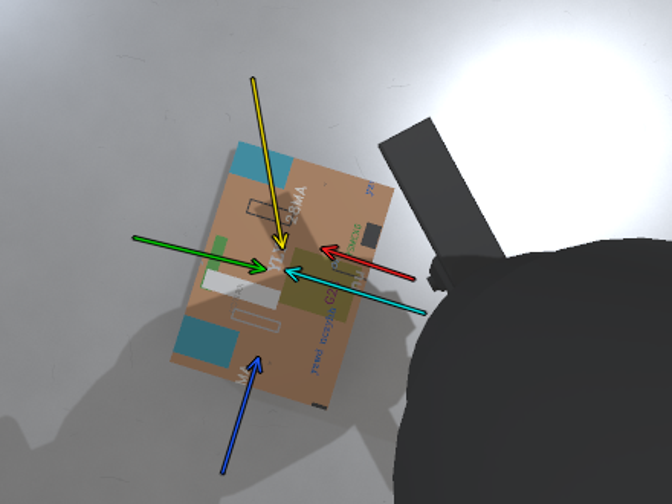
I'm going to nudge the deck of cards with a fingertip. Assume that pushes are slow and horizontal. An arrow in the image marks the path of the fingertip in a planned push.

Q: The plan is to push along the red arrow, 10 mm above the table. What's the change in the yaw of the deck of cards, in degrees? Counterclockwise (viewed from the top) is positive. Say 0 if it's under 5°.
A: 27
